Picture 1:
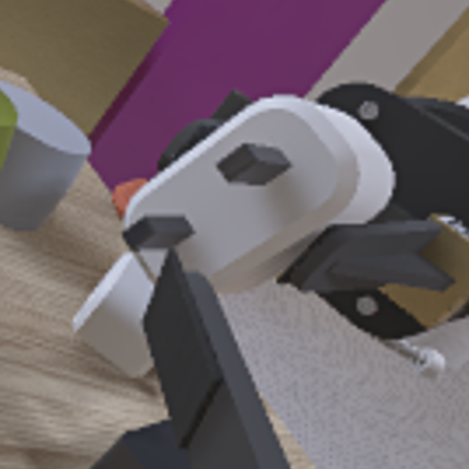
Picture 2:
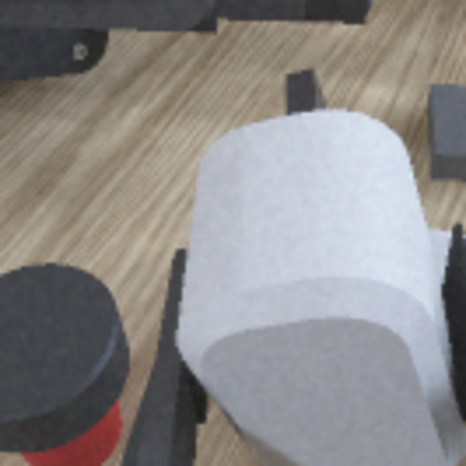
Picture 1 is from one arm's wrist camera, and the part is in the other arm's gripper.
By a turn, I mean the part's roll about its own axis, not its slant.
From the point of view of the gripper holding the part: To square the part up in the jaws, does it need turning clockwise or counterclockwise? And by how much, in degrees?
Clockwise, 15°
